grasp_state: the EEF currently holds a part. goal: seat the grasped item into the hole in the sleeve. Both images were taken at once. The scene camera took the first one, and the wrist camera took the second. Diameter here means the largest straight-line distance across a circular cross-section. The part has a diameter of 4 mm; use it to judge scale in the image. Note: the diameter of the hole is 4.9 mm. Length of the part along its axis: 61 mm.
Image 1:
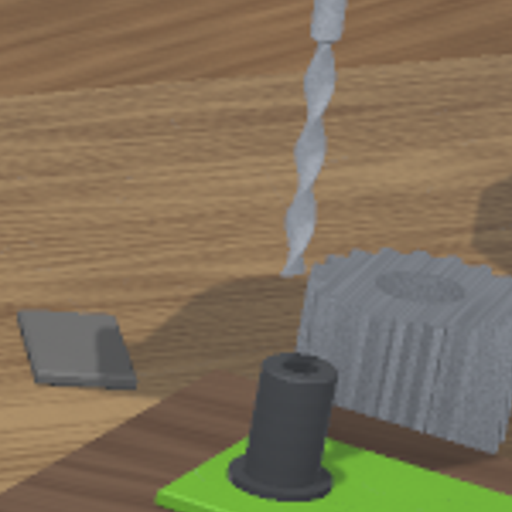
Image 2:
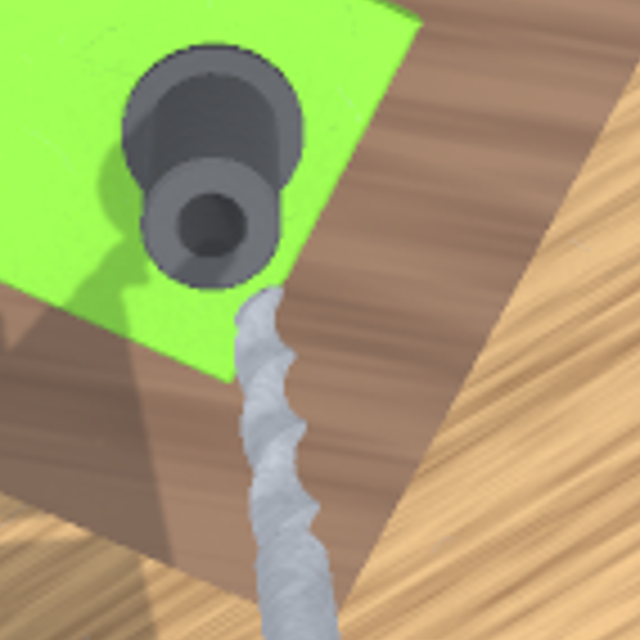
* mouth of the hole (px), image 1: (300, 366)
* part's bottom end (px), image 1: (293, 272)
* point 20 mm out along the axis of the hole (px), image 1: (326, 230)
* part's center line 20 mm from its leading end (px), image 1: (312, 135)
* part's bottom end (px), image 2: (258, 306)
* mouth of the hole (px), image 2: (211, 227)
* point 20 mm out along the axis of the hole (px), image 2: (209, 362)
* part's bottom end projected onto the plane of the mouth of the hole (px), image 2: (256, 217)
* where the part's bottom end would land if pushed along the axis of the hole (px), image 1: (276, 365)
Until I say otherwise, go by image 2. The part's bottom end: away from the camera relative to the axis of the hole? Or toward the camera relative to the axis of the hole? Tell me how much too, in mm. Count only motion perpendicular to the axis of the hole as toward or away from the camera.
0.7 mm toward
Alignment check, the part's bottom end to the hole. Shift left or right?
left
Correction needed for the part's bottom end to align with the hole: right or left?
left
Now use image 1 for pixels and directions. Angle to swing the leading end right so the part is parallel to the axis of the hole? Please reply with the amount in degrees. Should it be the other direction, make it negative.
-2
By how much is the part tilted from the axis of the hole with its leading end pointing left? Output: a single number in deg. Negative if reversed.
-2
